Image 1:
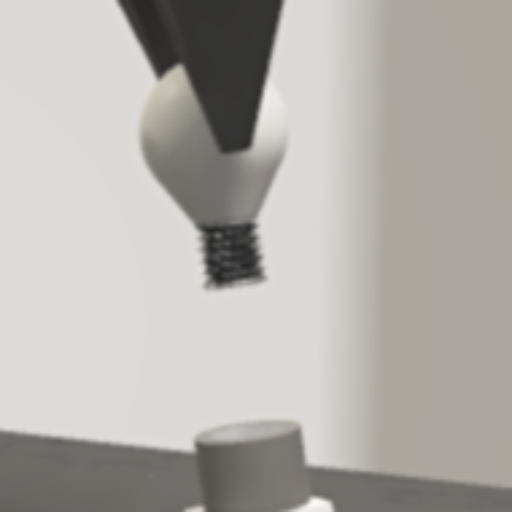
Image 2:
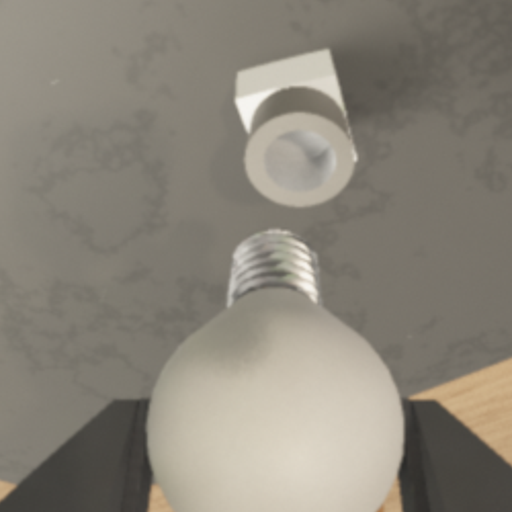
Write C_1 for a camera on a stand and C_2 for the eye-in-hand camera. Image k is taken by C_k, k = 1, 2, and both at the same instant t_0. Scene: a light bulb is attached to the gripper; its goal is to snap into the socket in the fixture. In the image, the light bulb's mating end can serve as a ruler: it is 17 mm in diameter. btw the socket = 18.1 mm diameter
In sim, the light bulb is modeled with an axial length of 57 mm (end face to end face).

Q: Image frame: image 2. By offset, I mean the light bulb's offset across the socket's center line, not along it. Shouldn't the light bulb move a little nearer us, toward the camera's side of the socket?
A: Yes
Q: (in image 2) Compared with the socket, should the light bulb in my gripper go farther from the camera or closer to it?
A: It should go closer to the camera.
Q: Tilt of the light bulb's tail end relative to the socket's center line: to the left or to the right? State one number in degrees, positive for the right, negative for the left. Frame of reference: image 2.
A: 1
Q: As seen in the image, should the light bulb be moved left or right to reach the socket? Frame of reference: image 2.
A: Right
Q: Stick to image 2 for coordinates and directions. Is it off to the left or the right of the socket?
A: left
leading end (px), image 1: [235, 284]
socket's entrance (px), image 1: [247, 431]
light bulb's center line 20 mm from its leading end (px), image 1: [224, 205]
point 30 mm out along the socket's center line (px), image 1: [231, 316]
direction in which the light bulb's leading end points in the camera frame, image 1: [0.16, 0.98, 0.09]
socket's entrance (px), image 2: [299, 162]
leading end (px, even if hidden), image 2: [274, 261]
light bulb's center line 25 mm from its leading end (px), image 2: [275, 359]
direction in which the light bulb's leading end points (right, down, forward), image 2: [0.00, -0.79, 0.61]
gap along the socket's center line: 39 mm
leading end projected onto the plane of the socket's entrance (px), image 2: [277, 166]
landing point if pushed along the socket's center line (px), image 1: [255, 434]
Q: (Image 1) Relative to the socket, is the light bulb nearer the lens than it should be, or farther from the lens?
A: Nearer
